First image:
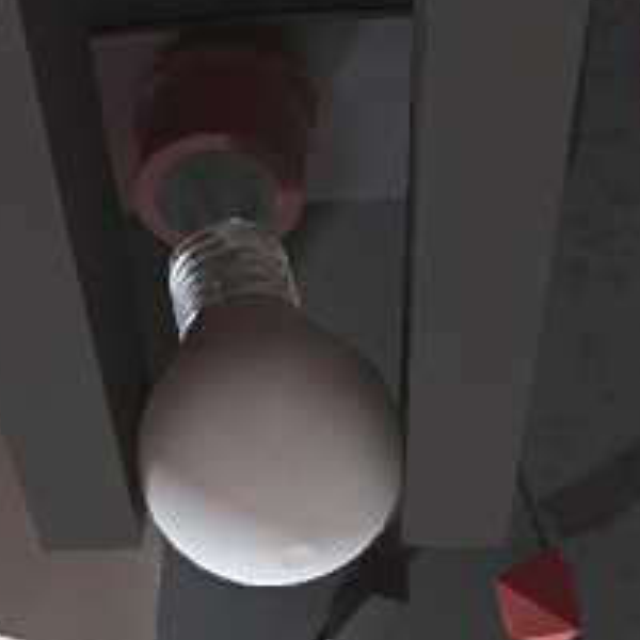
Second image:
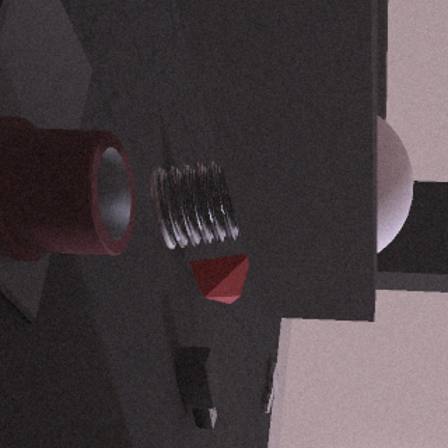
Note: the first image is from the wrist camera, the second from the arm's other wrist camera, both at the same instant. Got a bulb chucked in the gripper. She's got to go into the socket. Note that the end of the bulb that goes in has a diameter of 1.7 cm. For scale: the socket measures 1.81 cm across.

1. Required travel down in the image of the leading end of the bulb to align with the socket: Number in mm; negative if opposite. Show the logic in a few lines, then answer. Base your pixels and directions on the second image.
Leading end at (161, 209), socket at (115, 194)
Gap along the axis ≈ 7.7 mm
Pushed straight in, it lands at (125, 208)
Its miss has a component of 13.5 px down in the image
Scale that way ≈ 5.02 px/mm
Offset = 13.5 / 5.02 = 2.7 mm
Answer: -2.7

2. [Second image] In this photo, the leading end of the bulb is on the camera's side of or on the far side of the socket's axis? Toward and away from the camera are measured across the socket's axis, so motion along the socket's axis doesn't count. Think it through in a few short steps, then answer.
The second image: leading end at (161, 209), socket at (115, 194)
The first image: leading end at (225, 261), socket at (218, 197)
Let g be the gap along the axis, d the offset away from the second image's camera, and s the offset downward in the second image
s ≈ 2.7 mm
In the second image it looks 9.0 mm out along the axis: 0.94 g + 0.35 d = 9.0
In the first image it looks 2.0 mm across the axis (right is positive): 0.73 d - 0.68 s = 2.0
Solving: g = 7.6 mm, d = 5.3 mm
Answer: far side

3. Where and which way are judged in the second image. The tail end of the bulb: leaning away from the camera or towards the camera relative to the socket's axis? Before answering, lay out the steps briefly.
If it were straight, the bulb would be seen about 72° from end-on
It's seen about 80° from end-on
Its tail end leans 80 - 72 = 8° away from the camera, so its leading end points towards the camera
Answer: away

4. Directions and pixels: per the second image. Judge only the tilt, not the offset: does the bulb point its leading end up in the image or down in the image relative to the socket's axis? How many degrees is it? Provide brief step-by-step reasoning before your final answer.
Leading end at (161, 209)
50 mm back along its center line: (393, 177)
If it were straight, that would be at (397, 219)
The difference has a component of 42.1 px up in the image
At about 4.9 px/mm, that's 42.1 / 4.9 = 8.6 mm
Its tail end leans asin(8.6 / 50) = 10° that way, so its leading end points down in the image
Answer: down, 10°

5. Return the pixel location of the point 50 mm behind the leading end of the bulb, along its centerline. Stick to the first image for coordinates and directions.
(290, 532)

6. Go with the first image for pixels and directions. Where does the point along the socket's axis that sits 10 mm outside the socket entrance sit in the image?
(213, 242)

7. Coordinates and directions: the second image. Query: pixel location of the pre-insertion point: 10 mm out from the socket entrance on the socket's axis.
(163, 196)

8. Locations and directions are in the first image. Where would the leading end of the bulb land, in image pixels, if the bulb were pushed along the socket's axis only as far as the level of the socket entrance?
(228, 227)

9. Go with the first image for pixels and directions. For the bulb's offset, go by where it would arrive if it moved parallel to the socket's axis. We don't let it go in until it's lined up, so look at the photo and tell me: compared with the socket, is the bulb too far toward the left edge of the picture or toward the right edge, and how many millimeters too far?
Toward the right edge, 2.0 mm

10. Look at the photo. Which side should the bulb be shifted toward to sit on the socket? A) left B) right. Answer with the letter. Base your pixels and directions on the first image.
A
